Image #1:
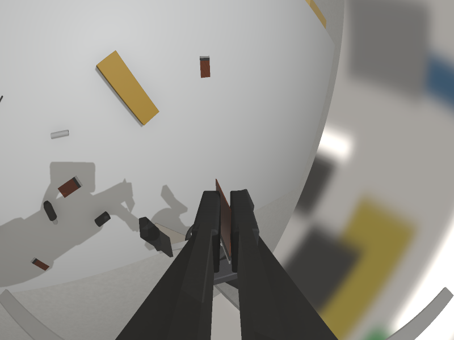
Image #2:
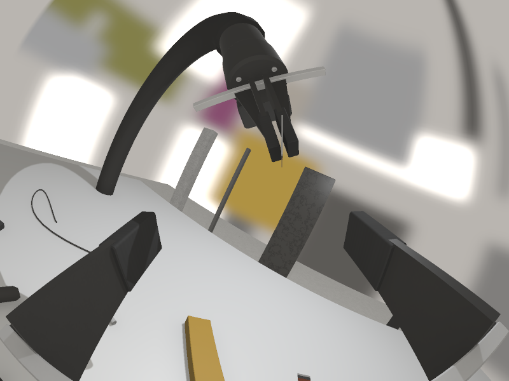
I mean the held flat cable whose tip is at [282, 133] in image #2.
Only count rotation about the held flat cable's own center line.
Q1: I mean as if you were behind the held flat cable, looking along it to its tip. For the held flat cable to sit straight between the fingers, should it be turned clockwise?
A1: Yes

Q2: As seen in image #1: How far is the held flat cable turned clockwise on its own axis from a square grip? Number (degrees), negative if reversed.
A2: -17
